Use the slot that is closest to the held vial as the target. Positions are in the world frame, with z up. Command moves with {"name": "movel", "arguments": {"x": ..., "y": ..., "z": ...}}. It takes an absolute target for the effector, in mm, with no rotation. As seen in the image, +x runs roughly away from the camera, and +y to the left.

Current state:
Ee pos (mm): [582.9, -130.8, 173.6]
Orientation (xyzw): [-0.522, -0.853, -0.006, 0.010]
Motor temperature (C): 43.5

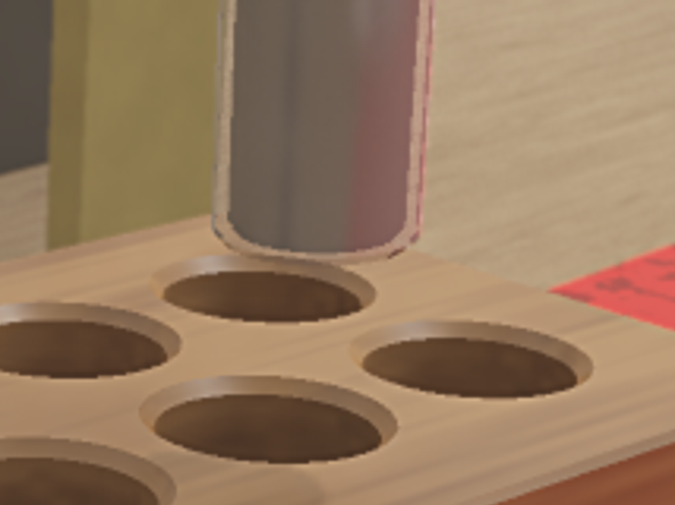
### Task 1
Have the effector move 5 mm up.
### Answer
{"name": "movel", "arguments": {"x": 582.9, "y": -130.8, "z": 178.6}}
